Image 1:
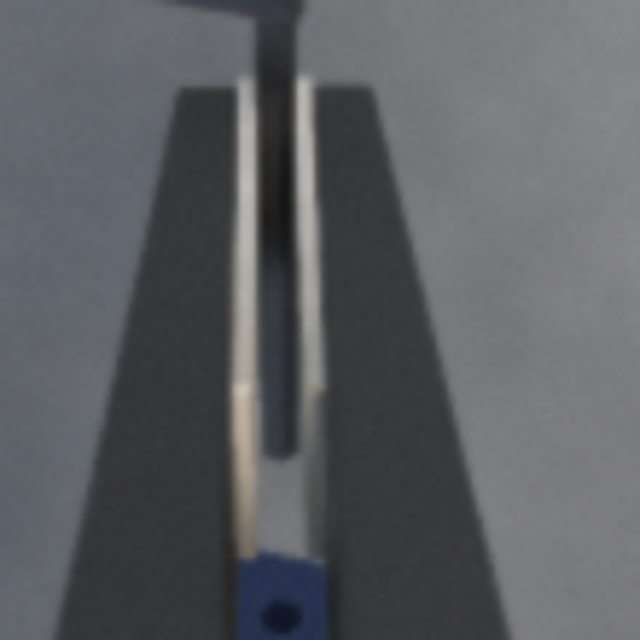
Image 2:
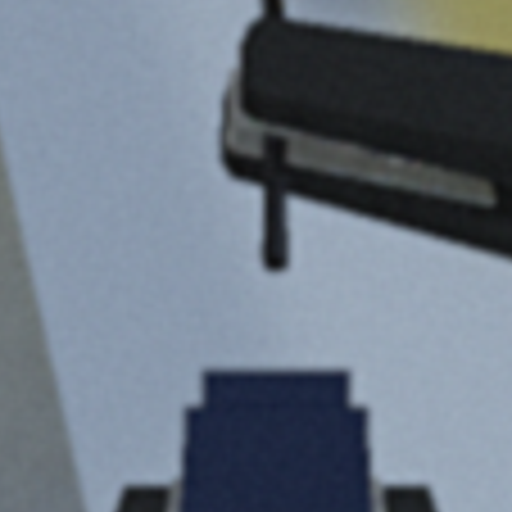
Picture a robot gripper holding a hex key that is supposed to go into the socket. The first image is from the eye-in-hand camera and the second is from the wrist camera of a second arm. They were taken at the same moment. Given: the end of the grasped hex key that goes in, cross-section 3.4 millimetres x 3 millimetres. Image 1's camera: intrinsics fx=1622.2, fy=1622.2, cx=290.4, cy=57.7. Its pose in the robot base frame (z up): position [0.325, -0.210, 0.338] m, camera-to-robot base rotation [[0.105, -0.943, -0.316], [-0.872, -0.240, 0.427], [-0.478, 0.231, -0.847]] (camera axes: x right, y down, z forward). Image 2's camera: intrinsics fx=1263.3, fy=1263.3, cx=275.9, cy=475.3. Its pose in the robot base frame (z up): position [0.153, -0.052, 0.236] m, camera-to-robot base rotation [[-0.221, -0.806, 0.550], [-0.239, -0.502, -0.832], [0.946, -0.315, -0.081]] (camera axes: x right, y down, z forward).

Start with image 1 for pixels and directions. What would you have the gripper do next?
Twist the hex key 7 degrees counterclockwise, as seen from its back end. Then guide it straight in.
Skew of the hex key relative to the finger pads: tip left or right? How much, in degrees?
0 degrees
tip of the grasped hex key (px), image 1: [280, 450]
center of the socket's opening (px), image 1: [281, 617]
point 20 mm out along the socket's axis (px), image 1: [279, 449]
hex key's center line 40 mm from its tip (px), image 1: [275, 28]
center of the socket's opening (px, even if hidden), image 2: [276, 410]
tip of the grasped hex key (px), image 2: [275, 265]
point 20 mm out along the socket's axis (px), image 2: [276, 264]
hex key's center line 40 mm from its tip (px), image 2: [274, 28]
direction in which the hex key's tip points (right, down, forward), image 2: [0.00, 0.86, -0.52]
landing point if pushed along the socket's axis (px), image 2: [275, 410]
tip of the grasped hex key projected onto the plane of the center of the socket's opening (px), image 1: [282, 616]
